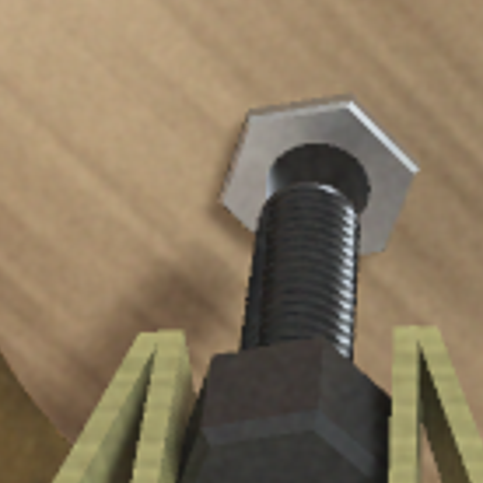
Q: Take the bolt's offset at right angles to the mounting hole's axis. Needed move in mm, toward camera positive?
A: -2 mm
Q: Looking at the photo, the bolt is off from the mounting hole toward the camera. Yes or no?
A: Yes
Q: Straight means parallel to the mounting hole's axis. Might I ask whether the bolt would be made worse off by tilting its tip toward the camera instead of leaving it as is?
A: Yes
